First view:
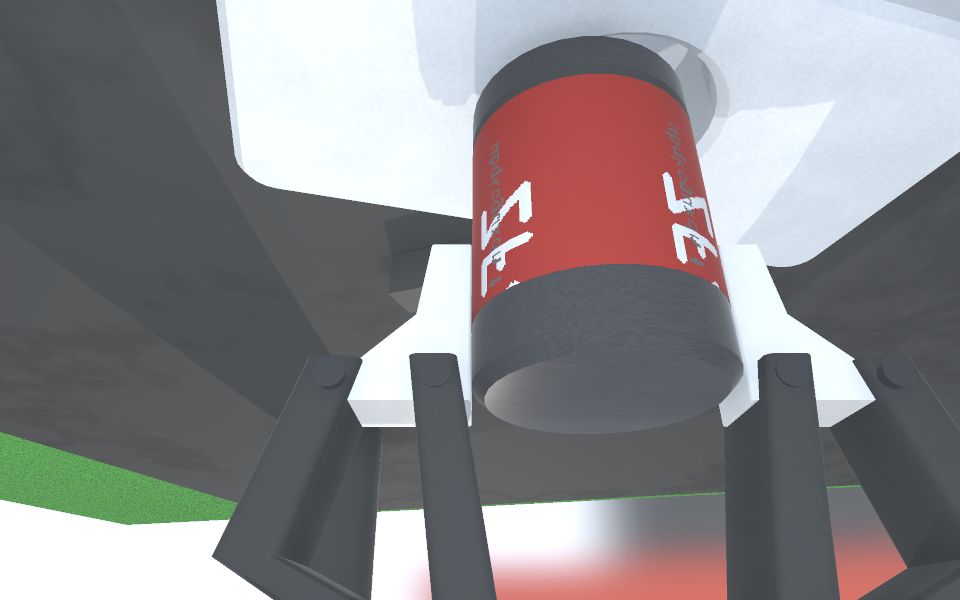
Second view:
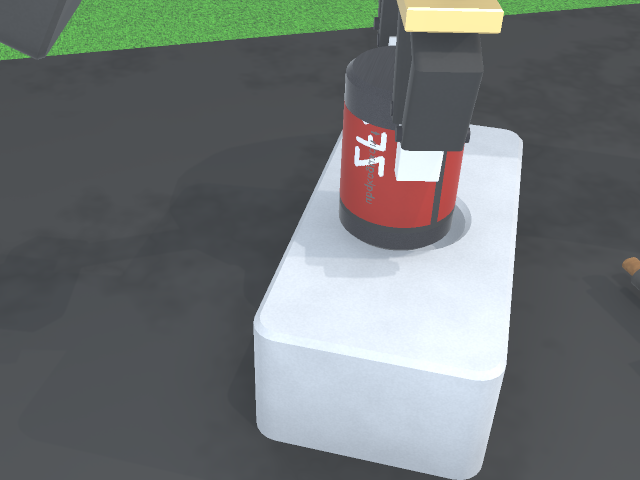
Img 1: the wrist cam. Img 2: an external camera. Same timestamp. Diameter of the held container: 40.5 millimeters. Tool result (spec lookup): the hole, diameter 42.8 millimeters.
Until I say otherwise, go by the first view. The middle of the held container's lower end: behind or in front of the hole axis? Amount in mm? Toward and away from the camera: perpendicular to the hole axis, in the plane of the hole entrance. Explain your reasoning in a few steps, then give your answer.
The first view: leading end at [575, 116], hole at [609, 128]
The second view: leading end at [394, 219], hole at [407, 212]
Let g be the gap along the axis, d the offset away from the first view's camera, and s the offset to the right in the first view
s ≈ -6.4 mm
In the first view it looks -3.6 mm out along the axis: 0.73 g + 0.68 d + 0.02 s = -3.6
In the second view it looks -4.3 mm across the axis (right is positive): 0.92 d - 0.4 s = -4.3
Solving: g = 2.2 mm, d = -7.5 mm
Final answer: 7.5 mm in front
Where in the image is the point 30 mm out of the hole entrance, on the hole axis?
[626, 251]
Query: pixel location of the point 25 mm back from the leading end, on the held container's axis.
[586, 220]
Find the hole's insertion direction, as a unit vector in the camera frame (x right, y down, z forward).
[0.00, -0.88, 0.48]
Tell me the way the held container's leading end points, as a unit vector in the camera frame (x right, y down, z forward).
[0.00, -0.88, 0.48]
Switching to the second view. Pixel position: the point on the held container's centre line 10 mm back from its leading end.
[397, 196]
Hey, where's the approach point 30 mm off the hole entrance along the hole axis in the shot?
[416, 141]
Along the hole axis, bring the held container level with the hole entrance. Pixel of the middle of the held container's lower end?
[394, 225]
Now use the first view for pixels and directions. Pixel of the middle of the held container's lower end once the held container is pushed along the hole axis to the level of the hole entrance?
[575, 107]
